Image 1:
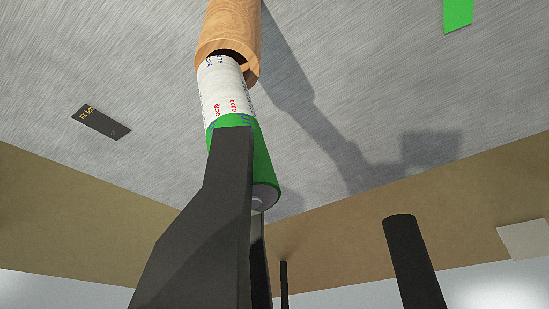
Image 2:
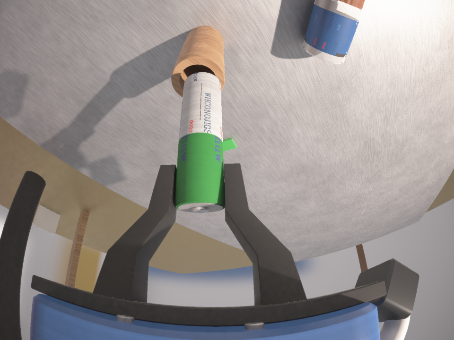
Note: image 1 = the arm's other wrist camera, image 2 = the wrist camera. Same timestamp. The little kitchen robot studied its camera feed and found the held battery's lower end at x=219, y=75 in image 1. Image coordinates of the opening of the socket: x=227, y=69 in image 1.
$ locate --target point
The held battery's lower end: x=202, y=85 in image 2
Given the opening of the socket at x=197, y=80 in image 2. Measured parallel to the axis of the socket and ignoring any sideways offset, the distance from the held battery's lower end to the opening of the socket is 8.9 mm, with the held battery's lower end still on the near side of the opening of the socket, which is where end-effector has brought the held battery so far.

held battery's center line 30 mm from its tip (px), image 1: x=229, y=117
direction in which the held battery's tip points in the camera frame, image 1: [-0.26, -0.75, 0.61]
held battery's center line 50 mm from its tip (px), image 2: x=200, y=164
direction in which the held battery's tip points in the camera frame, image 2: [-0.04, -0.92, 0.39]
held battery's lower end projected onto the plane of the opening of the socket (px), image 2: x=203, y=77
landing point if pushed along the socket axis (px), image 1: x=221, y=63
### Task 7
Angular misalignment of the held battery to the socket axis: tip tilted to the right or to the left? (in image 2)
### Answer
left
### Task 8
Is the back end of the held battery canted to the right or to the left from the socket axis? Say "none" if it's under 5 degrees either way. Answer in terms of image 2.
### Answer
none
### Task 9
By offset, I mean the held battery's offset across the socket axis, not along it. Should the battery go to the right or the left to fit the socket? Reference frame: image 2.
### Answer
It should go to the left.
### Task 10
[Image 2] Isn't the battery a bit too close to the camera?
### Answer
Yes
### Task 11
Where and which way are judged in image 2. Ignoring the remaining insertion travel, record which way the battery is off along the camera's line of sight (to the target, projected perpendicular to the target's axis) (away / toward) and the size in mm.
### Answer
Toward, 2.7 mm
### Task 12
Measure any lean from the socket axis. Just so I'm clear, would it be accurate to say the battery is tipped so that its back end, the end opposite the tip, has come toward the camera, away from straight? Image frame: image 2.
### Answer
No
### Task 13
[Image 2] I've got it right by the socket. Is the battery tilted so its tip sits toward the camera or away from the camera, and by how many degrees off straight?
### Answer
Tip toward the camera, 13°
